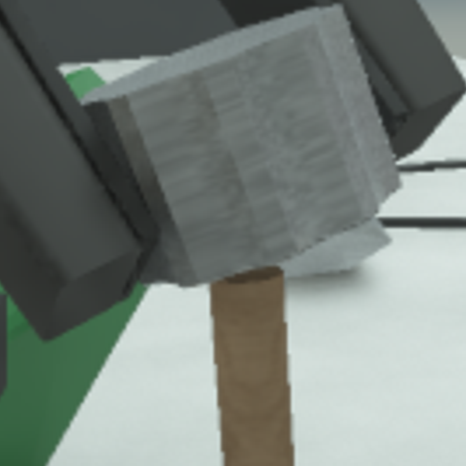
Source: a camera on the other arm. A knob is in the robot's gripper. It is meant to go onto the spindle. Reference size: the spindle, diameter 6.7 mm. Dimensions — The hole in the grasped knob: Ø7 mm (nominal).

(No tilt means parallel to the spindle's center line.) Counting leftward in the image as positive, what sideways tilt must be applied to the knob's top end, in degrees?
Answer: -17°
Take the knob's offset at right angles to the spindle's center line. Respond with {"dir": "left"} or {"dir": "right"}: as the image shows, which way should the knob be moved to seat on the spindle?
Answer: {"dir": "left"}
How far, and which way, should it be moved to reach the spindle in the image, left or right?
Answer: 2 mm left
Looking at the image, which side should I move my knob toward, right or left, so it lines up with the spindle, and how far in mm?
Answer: Left, 2 mm
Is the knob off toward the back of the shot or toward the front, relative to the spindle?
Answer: Toward the front
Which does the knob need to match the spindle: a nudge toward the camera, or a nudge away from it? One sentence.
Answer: It needs a nudge away from the camera.
